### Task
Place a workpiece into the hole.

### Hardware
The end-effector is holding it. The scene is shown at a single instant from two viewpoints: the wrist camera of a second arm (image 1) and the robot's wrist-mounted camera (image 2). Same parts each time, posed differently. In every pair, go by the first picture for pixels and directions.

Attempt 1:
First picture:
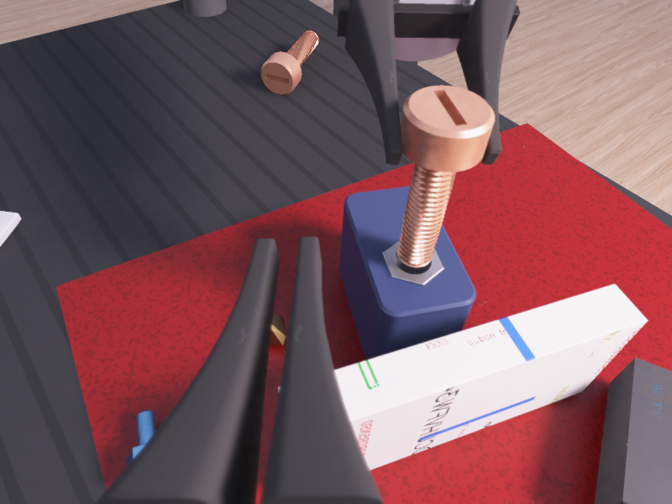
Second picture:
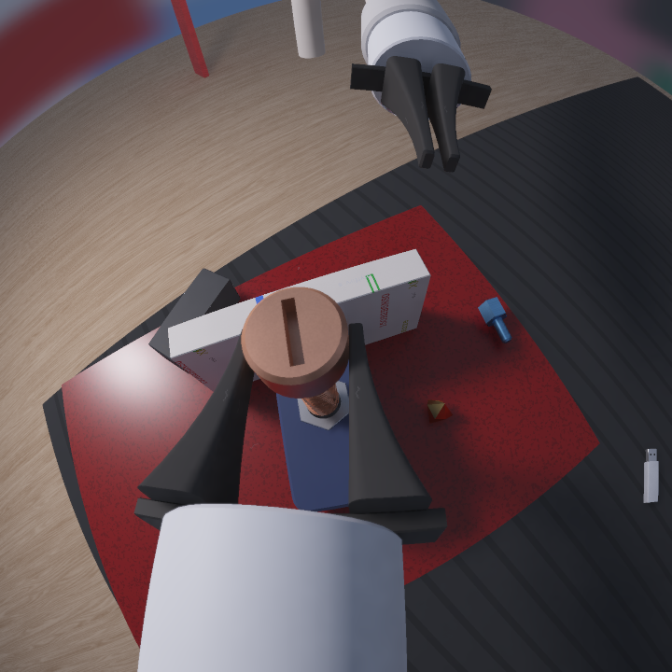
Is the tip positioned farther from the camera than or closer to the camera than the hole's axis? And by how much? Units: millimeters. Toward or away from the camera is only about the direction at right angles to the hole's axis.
0.1 mm farther
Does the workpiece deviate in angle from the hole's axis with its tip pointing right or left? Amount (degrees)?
0.1° right
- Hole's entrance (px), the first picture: (413, 259)
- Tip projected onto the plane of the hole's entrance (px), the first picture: (413, 259)
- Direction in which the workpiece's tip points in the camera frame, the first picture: [-0.04, 0.66, 0.75]

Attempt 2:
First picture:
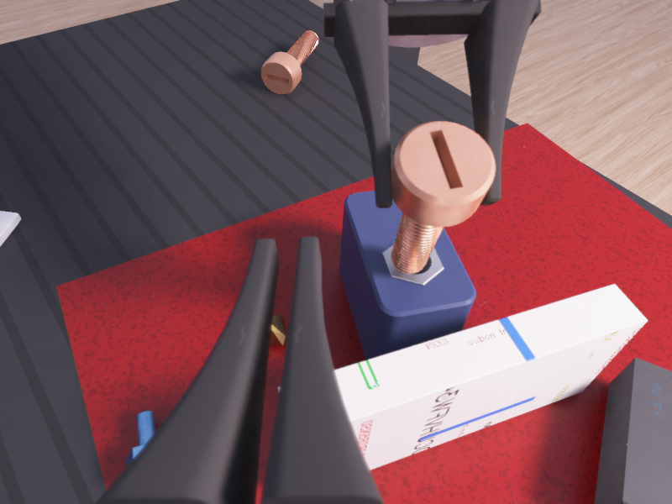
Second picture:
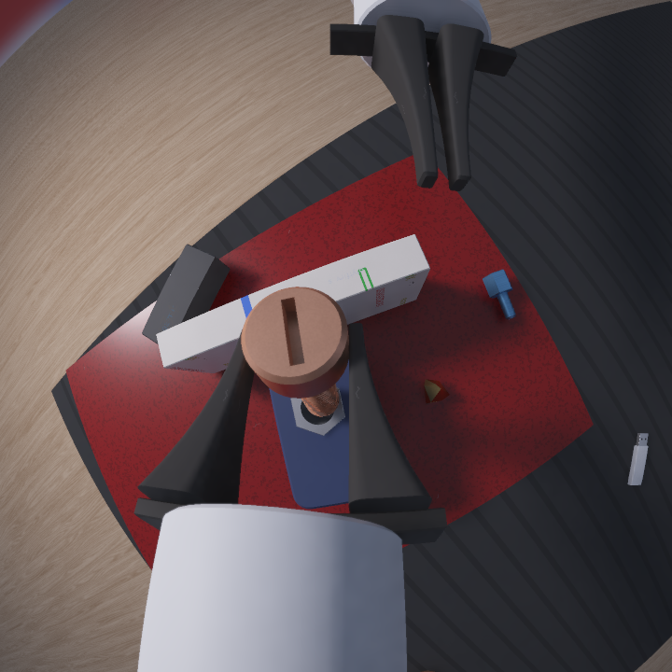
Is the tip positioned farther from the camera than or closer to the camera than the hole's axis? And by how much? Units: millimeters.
5.6 mm closer
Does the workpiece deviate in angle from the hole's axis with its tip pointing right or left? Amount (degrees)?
3.3° left
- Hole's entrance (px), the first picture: (413, 259)
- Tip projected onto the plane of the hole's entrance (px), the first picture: (406, 266)
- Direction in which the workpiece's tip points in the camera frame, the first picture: [-0.02, 0.41, 0.91]

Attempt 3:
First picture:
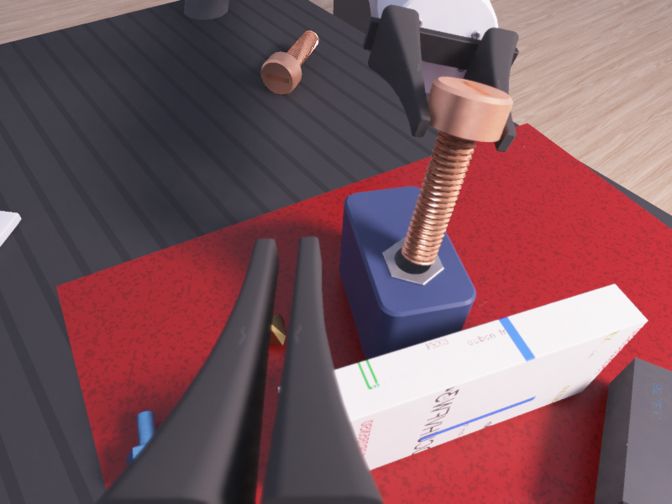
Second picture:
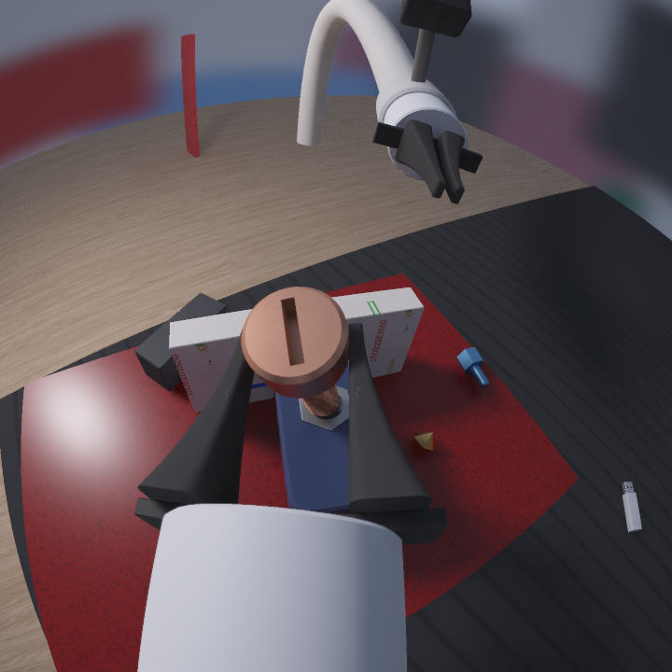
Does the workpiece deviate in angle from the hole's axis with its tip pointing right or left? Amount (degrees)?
3.9° left
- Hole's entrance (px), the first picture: (413, 259)
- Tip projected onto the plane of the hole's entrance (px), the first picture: (416, 260)
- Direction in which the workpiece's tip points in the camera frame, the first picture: [-0.20, 0.84, 0.50]

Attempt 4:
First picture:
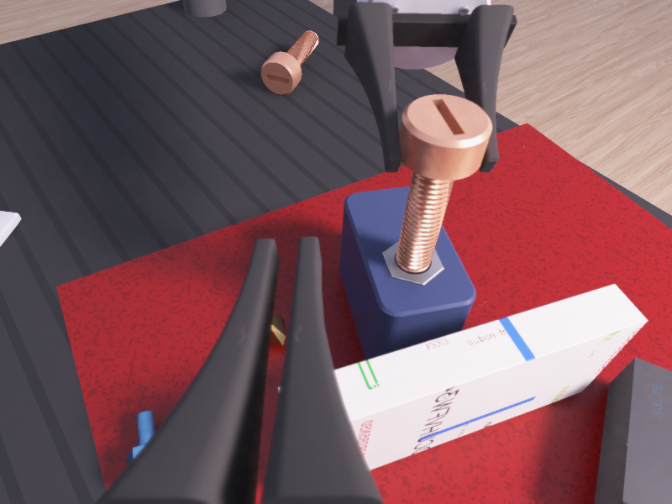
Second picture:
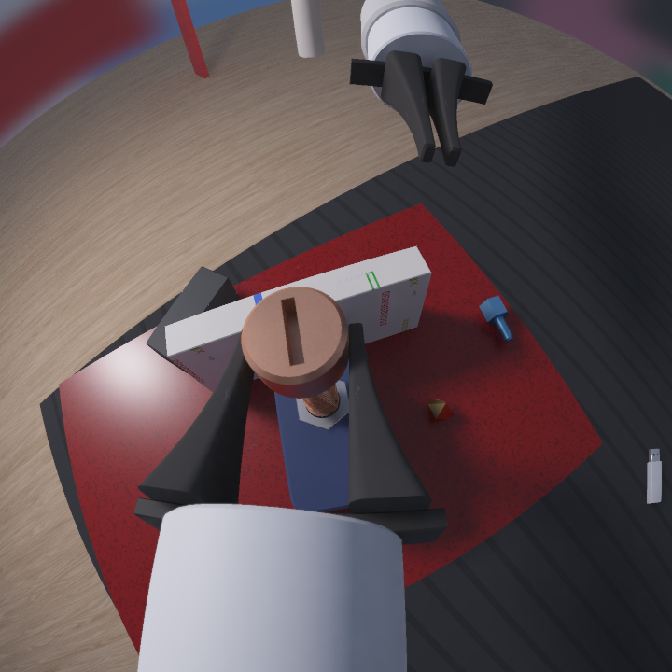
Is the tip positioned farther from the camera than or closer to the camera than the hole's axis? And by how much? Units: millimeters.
0.0 mm
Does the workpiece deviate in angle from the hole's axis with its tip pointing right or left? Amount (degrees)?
0.0°
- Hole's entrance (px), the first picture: (413, 259)
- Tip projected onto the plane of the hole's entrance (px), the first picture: (413, 259)
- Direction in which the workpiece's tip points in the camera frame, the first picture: [-0.04, 0.66, 0.75]
